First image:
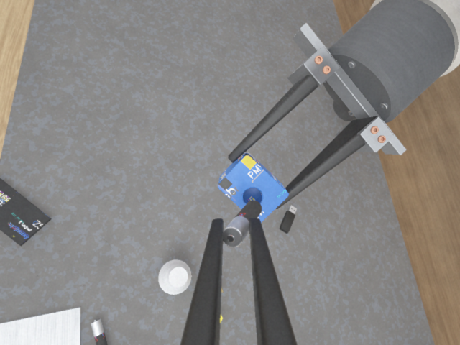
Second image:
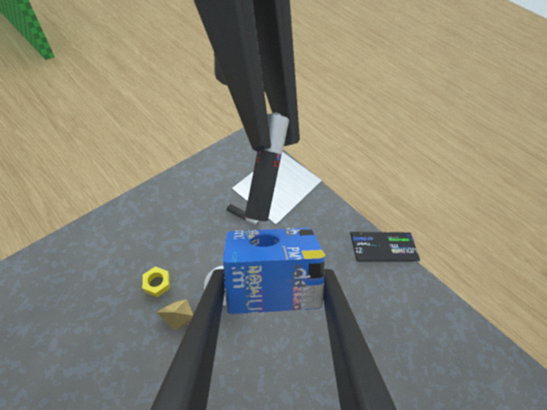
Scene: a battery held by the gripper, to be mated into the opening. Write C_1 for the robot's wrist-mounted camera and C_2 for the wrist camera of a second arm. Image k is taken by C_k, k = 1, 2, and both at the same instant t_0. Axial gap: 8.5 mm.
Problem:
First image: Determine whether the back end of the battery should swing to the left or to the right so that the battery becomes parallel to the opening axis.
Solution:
right

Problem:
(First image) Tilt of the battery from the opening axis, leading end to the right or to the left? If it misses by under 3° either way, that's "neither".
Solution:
right

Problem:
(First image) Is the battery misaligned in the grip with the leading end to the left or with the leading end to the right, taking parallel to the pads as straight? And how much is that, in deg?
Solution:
right, 18°

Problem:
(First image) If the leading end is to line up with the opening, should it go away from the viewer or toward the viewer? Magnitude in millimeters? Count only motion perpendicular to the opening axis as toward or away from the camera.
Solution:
toward, 4.2 mm

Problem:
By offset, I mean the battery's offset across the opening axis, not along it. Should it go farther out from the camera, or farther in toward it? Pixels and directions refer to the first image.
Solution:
Farther in toward the camera, 4.2 mm.

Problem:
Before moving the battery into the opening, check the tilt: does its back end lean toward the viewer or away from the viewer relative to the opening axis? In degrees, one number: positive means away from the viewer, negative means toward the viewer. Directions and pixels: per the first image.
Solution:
-4

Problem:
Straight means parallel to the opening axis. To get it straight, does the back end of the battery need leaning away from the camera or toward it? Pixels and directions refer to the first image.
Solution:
Away from the camera
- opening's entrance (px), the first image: (252, 197)
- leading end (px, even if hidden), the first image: (254, 207)
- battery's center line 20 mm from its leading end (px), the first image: (245, 219)
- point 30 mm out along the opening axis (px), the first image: (256, 214)
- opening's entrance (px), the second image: (264, 239)
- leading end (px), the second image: (256, 218)
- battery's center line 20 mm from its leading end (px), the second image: (265, 173)
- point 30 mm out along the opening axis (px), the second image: (262, 171)
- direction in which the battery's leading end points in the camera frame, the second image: [-0.20, 0.98, 0.09]
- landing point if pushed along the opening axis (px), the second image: (256, 237)
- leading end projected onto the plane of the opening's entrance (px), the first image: (253, 203)
